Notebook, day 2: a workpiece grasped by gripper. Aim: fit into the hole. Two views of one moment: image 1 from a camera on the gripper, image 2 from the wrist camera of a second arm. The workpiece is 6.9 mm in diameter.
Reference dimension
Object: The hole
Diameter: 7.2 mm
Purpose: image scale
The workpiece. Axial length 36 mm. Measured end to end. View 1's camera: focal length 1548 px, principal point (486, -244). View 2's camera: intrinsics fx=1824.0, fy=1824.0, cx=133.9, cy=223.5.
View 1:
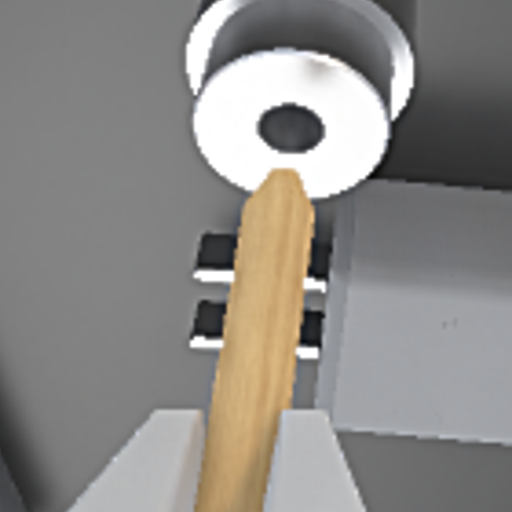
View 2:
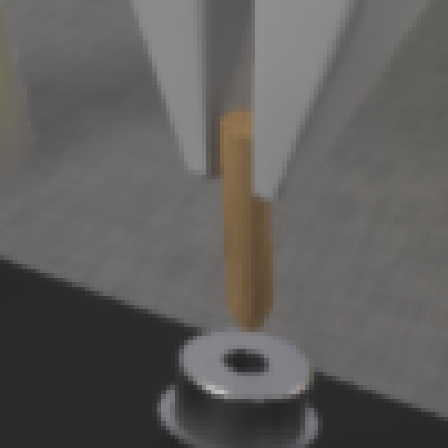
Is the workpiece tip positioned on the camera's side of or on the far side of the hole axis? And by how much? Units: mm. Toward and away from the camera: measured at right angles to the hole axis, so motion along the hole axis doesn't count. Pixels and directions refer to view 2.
0.0 mm

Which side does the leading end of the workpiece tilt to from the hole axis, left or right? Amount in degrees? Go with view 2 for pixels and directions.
7.7° right

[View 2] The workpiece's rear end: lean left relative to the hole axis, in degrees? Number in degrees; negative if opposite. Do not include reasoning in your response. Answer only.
7.7

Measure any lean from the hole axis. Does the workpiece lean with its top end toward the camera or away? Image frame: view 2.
toward

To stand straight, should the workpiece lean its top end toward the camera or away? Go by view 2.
away
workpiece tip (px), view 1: (284, 175)
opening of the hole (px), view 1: (290, 129)
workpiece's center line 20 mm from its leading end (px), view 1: (256, 370)
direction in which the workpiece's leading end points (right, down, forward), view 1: [0.03, -0.68, 0.74]
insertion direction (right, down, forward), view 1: [0.00, -0.49, 0.87]
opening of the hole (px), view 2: (245, 362)
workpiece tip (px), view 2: (251, 324)
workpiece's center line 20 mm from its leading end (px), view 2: (247, 215)
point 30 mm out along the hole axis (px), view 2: (270, 182)
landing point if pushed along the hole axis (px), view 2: (246, 362)
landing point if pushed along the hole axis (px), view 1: (291, 129)

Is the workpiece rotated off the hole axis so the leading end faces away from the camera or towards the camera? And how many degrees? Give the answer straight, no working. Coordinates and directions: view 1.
13.3° towards
